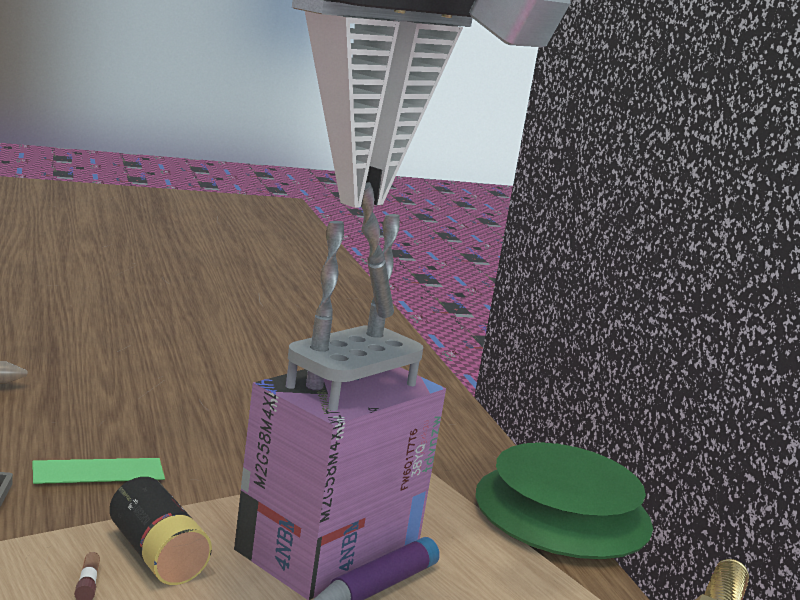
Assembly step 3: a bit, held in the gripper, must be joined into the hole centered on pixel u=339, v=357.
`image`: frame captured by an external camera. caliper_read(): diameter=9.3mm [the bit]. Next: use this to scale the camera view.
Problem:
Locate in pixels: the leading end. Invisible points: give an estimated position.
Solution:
[385, 312]
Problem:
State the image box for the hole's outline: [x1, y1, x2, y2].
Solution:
[330, 353, 348, 360]
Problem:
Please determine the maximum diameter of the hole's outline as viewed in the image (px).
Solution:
18 px
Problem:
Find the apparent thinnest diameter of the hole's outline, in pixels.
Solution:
7 px
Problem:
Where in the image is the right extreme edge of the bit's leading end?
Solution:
[392, 312]
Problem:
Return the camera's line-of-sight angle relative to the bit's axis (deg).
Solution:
41°
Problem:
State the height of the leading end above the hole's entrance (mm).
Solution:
18.7 mm
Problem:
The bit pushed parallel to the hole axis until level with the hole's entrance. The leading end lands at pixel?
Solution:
[380, 344]
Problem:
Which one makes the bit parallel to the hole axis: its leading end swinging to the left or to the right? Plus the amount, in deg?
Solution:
left, 13°
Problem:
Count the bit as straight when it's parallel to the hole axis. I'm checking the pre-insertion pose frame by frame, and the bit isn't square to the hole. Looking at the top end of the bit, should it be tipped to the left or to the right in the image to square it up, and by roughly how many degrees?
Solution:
To the right, about 13°
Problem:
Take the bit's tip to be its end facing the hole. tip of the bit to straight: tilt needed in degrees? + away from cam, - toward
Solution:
-32°
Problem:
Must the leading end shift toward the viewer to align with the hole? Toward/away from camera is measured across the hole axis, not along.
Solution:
yes
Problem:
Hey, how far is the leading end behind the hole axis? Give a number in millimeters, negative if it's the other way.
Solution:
28.5
